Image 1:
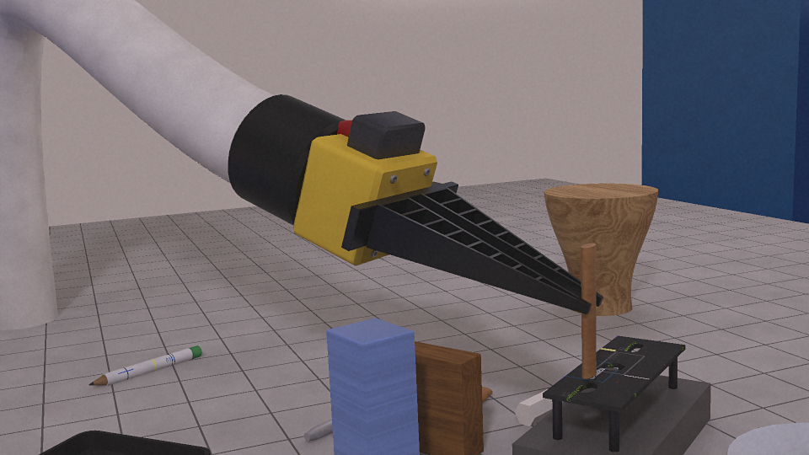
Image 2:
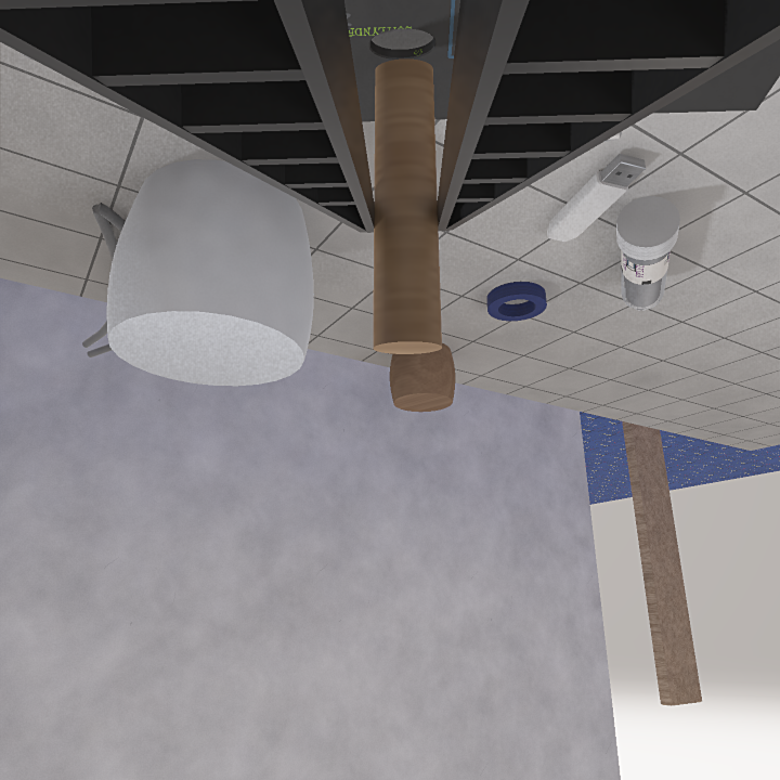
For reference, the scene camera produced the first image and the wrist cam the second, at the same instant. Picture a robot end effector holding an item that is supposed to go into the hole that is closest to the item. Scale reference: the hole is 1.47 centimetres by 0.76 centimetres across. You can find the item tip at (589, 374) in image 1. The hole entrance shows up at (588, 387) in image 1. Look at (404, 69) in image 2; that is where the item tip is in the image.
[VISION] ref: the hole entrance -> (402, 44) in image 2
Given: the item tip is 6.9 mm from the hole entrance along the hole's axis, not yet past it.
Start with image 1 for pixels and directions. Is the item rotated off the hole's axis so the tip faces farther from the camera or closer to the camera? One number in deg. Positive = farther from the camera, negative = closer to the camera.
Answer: 0
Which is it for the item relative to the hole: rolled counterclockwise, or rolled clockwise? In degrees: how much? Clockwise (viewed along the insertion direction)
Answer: 0°
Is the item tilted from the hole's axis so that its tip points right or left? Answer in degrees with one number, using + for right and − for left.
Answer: 0
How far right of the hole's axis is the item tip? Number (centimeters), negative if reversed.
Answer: 0.1
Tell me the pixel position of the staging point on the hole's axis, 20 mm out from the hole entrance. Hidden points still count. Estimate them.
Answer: (587, 350)
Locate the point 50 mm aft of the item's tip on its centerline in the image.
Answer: (588, 279)
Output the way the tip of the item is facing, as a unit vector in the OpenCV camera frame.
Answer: [0.05, 0.98, 0.18]
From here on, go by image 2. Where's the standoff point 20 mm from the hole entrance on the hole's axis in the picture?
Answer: (403, 114)
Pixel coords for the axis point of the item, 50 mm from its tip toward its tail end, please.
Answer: (406, 266)
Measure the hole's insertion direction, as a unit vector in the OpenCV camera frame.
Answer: [0.00, -0.94, 0.34]
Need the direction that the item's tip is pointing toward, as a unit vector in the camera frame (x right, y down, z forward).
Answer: [0.00, -0.94, 0.34]
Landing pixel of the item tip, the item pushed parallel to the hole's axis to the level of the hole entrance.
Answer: (403, 46)
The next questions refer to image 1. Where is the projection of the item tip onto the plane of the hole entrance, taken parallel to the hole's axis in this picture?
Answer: (589, 387)
